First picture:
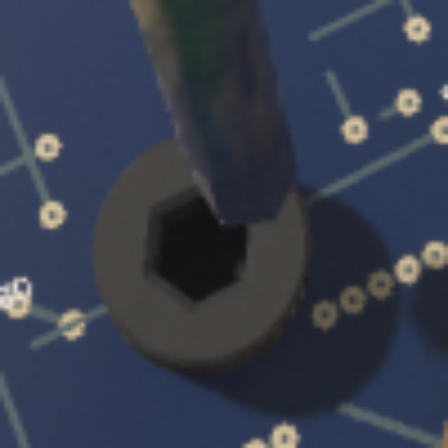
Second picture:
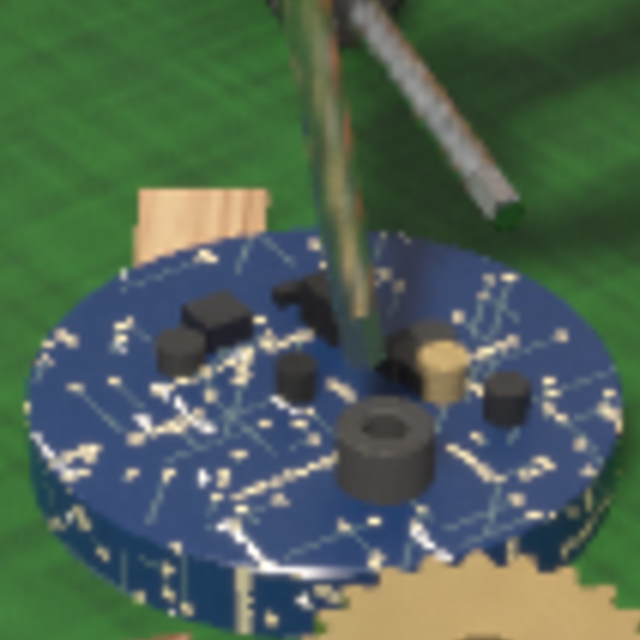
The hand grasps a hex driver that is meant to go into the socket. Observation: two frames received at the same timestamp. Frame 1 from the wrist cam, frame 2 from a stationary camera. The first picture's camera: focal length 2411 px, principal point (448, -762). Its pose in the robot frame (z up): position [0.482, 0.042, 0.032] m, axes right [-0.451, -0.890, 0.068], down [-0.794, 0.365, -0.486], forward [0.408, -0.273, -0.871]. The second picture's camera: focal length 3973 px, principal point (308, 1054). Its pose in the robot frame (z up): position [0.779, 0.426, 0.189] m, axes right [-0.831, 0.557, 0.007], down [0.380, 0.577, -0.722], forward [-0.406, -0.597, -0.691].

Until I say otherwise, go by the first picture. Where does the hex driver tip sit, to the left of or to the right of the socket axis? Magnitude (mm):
right, 3.0 mm

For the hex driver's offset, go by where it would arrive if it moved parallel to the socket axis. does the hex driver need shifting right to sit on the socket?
no

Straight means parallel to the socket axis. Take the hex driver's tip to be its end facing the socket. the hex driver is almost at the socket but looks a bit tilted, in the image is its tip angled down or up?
its tip is angled down.

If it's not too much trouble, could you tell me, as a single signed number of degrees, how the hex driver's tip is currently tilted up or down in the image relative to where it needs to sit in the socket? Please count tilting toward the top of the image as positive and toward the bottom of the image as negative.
-9°

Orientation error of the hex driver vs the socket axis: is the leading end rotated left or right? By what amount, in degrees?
right, 5 deg

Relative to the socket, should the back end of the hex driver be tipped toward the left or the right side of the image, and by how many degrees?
Toward the right side, 5 degrees

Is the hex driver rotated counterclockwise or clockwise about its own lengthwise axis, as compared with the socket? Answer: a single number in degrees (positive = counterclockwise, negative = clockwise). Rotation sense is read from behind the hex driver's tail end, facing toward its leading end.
-22

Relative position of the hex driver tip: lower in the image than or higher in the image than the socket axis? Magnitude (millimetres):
higher, 2.9 mm
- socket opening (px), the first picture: (201, 245)
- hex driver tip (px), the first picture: (248, 179)
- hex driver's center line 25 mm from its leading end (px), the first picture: (208, 40)
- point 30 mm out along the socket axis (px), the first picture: (190, 180)
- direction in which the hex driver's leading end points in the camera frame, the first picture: [0.02, 0.62, 0.79]
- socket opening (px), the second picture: (385, 423)
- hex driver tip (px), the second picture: (364, 357)
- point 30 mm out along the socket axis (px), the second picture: (390, 243)
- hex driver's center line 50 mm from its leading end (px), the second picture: (316, 68)
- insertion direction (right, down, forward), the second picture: [-0.01, 0.72, 0.69]
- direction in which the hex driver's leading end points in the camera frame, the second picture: [0.14, 0.63, 0.76]
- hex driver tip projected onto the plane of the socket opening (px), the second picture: (363, 413)
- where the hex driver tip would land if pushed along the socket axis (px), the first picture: (248, 199)

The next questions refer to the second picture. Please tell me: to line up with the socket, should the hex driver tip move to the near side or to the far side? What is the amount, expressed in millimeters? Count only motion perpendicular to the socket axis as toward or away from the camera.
near side, 2.6 mm

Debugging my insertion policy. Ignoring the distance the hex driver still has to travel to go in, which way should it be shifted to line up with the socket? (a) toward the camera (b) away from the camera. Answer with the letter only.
a

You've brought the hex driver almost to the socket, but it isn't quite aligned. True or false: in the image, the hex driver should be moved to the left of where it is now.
False
